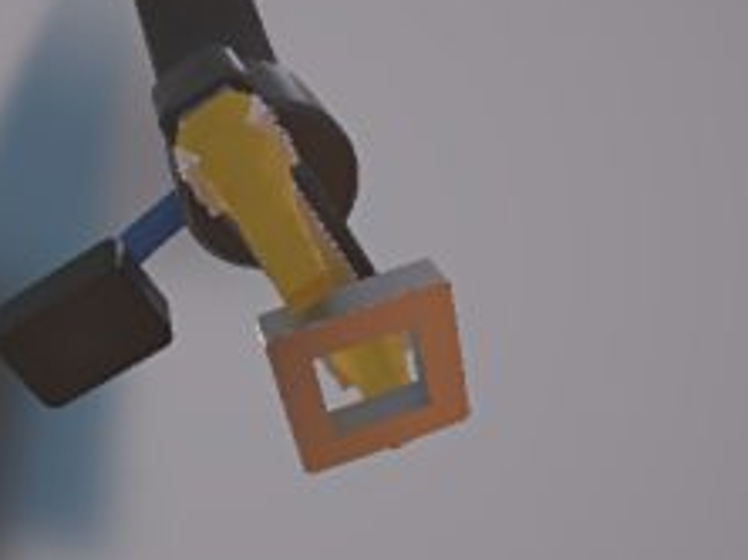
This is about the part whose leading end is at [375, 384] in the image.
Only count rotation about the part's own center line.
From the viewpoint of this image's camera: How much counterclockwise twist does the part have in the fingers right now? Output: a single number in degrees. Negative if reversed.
-16
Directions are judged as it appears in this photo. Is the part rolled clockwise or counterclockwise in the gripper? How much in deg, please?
16° clockwise
